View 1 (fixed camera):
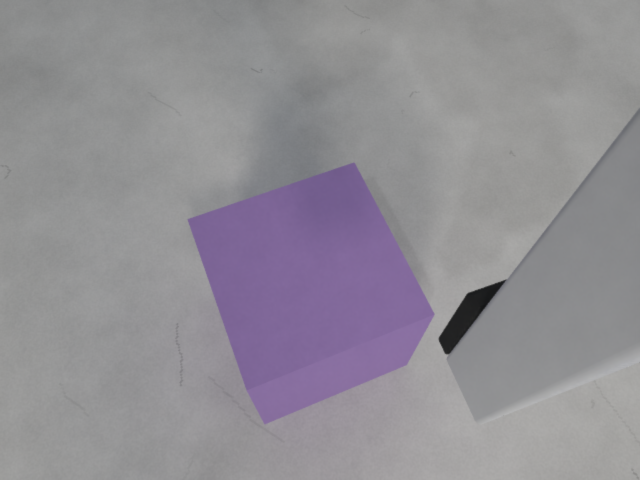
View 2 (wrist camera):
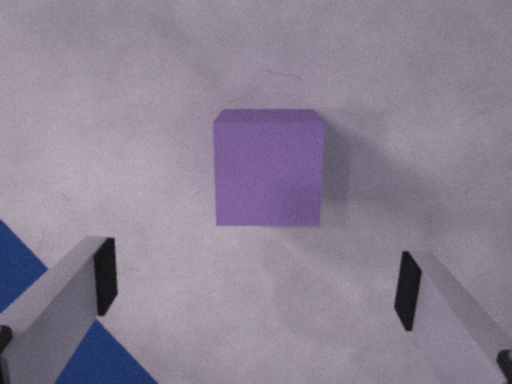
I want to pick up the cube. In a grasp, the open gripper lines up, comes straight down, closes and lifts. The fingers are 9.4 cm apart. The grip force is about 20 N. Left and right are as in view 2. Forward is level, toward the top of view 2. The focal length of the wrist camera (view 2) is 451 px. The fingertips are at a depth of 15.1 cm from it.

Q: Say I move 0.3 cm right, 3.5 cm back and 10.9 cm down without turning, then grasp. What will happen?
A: The fingers miss it, and close on air.
